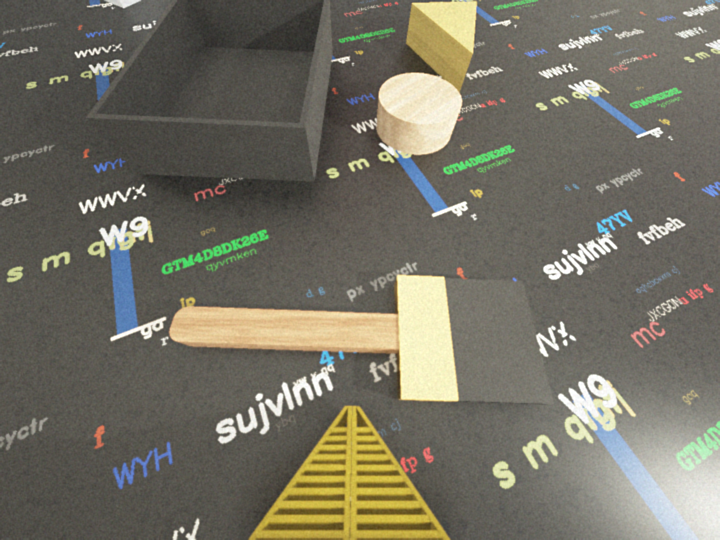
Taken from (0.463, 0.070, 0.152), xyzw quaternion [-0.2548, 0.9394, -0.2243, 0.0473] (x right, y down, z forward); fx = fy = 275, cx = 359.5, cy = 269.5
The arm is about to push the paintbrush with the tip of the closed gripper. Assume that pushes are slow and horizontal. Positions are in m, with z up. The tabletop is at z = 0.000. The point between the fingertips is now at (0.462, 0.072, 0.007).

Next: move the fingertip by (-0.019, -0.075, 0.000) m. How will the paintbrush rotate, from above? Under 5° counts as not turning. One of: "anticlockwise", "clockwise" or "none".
anticlockwise
